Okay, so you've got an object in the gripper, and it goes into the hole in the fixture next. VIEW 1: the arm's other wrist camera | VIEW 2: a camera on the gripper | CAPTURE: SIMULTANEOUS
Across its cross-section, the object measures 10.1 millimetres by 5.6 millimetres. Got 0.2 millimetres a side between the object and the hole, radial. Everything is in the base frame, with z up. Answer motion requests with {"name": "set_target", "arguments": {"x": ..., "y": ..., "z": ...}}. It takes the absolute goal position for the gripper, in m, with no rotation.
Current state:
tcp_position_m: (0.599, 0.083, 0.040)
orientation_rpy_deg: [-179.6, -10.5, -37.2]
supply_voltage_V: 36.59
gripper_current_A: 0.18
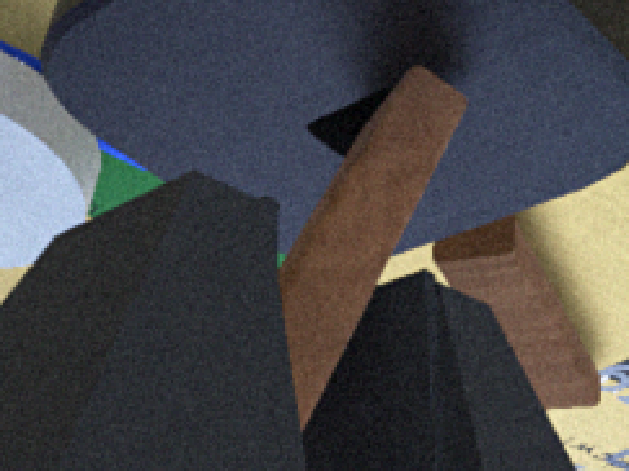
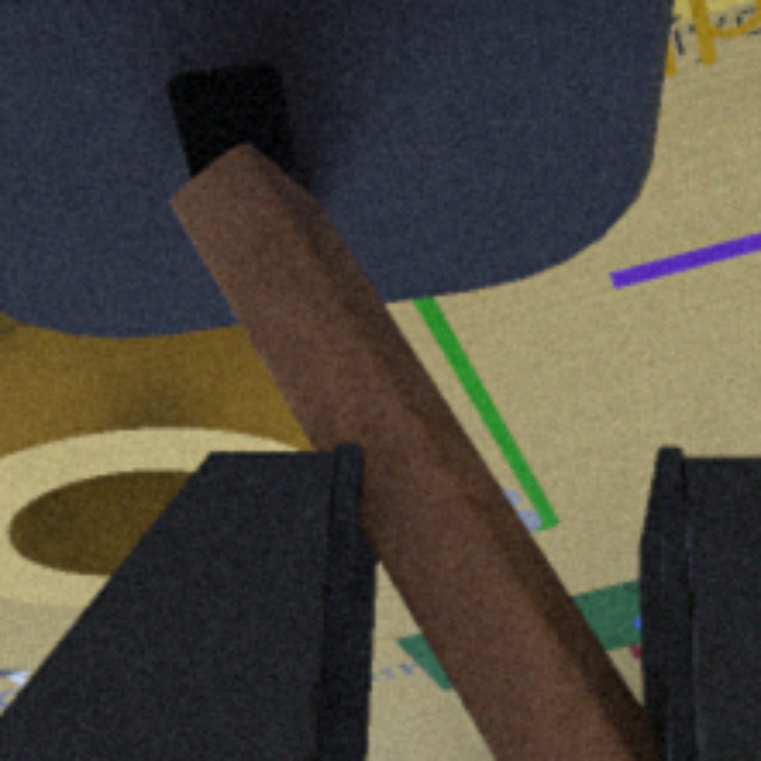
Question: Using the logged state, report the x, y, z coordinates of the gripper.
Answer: (0.599, 0.083, 0.040)
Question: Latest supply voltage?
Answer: 36.59 V
